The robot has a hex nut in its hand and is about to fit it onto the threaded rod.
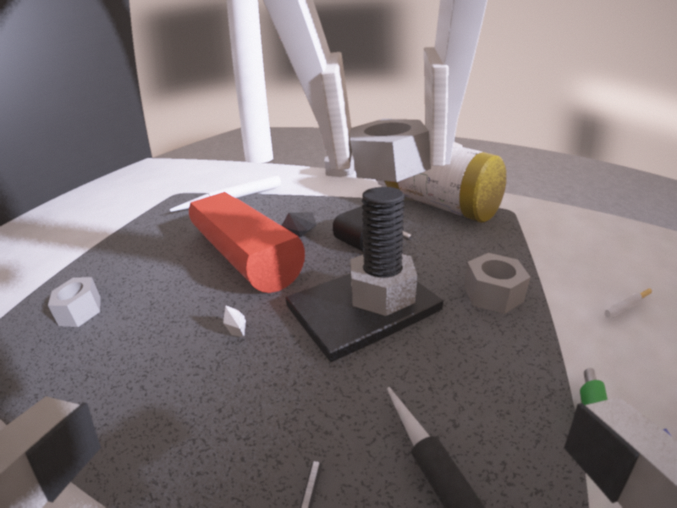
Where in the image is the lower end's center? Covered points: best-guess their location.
[391, 165]

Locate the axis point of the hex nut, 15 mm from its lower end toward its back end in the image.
[388, 133]

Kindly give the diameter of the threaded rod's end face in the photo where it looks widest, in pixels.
40 px

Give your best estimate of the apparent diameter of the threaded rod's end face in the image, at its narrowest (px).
14 px

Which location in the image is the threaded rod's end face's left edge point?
[363, 193]

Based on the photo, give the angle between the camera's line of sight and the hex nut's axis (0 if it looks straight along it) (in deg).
68°

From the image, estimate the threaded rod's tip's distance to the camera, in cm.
16.7 cm

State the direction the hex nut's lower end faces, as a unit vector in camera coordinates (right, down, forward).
[0.17, 0.80, 0.57]

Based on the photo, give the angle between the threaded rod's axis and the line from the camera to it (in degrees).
70°

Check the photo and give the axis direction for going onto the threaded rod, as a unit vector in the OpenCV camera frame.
[0.06, 0.86, 0.50]

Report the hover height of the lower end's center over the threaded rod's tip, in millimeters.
13.1 mm

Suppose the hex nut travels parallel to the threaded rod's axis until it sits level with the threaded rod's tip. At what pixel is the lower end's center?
[391, 193]

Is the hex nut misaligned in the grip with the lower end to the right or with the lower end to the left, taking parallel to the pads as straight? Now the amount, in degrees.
Right, 3°

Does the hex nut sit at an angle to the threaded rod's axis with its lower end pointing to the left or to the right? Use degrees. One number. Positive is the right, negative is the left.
5

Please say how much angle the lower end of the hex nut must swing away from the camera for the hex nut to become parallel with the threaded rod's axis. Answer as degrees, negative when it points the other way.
-6
